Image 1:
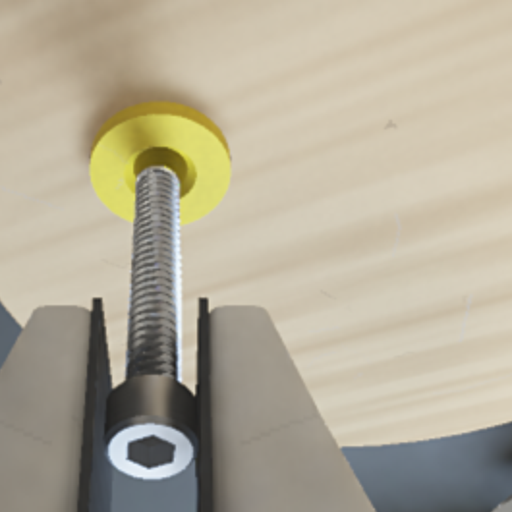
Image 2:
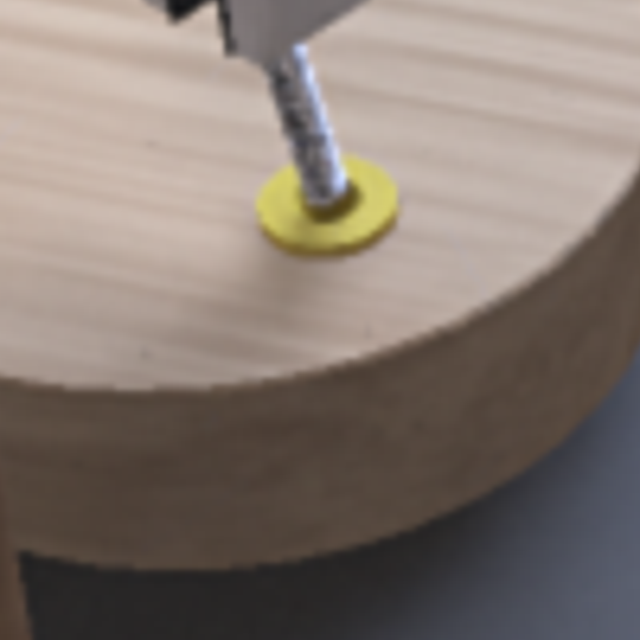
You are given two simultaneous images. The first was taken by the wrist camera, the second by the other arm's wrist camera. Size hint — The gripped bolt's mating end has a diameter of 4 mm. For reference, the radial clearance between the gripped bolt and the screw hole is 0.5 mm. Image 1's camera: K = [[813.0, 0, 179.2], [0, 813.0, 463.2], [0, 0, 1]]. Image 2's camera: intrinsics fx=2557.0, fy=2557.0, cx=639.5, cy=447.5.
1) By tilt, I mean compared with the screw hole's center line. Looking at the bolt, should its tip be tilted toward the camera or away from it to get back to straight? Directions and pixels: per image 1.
toward
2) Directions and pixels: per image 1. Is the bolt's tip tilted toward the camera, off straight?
No.
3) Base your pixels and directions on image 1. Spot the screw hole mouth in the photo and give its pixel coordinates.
[160, 175]
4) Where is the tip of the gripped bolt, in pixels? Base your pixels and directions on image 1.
[157, 184]
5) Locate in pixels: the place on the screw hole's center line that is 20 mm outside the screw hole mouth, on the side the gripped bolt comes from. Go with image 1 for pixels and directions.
[157, 355]
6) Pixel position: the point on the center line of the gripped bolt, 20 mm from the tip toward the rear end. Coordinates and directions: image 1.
[153, 338]
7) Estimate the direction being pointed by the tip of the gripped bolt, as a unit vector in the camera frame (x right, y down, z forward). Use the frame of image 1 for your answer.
[0.00, -0.78, 0.63]
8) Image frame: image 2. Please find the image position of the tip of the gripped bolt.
[325, 189]
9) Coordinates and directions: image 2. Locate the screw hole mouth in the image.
[327, 199]
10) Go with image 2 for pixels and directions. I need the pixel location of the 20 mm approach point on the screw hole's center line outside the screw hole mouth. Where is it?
[302, 15]
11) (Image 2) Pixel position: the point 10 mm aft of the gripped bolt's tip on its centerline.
[299, 110]
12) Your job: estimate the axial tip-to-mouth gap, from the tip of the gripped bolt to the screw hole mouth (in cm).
0.1
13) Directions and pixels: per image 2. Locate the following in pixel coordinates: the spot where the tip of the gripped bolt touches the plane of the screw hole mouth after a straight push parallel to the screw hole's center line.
[327, 201]
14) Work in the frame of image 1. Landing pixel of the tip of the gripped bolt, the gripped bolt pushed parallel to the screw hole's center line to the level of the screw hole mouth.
[157, 173]
